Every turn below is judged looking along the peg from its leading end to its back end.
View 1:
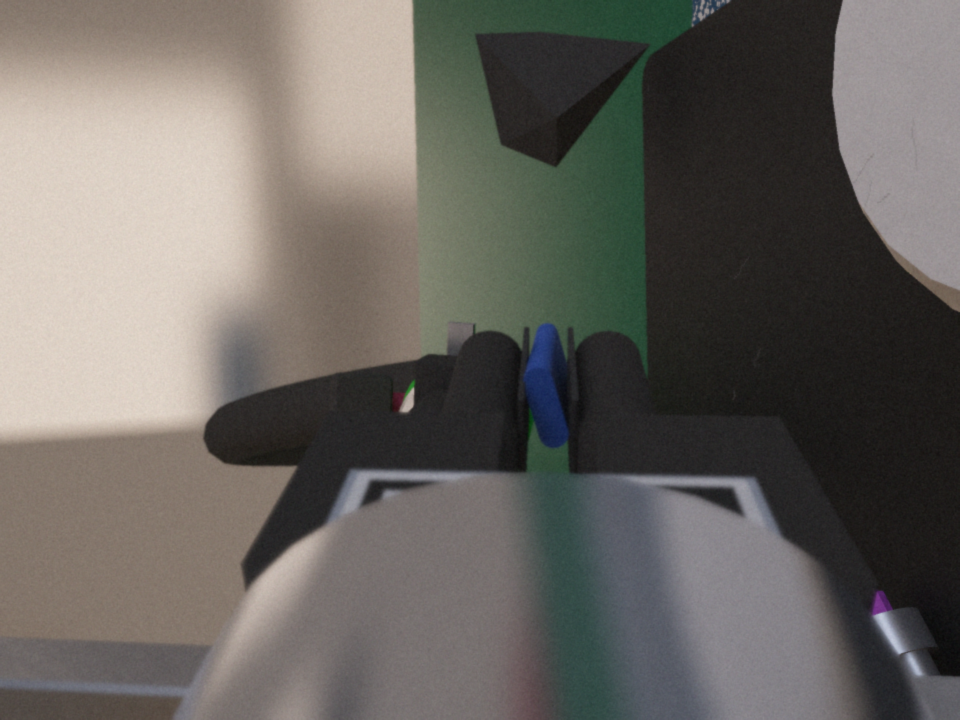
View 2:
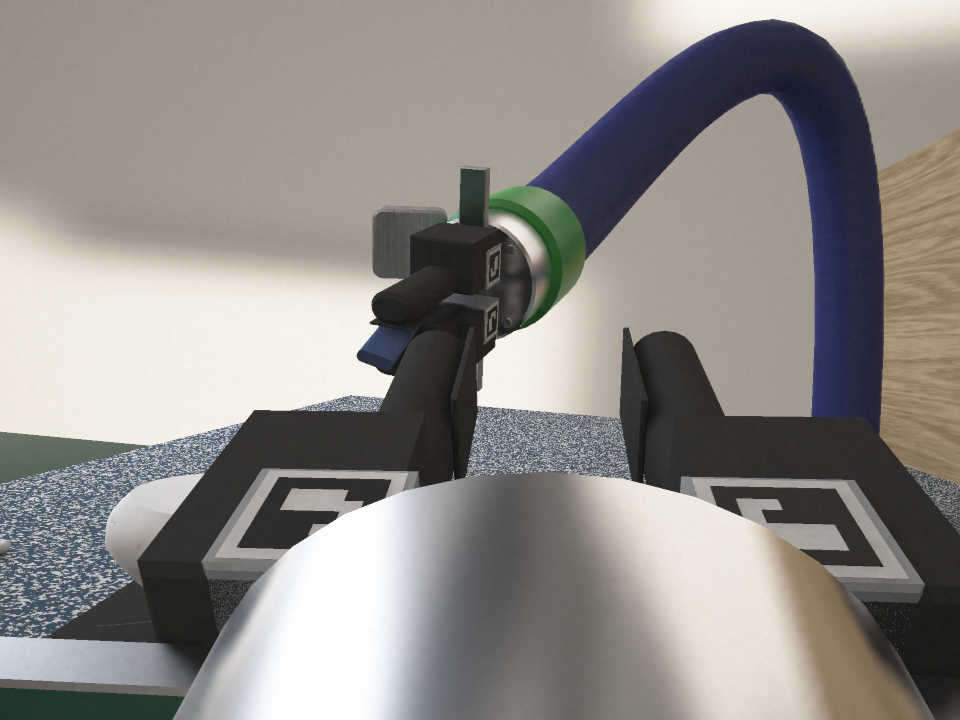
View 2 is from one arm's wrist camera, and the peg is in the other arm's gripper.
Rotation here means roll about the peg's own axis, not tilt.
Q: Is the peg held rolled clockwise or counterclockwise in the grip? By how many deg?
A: clockwise, 16°
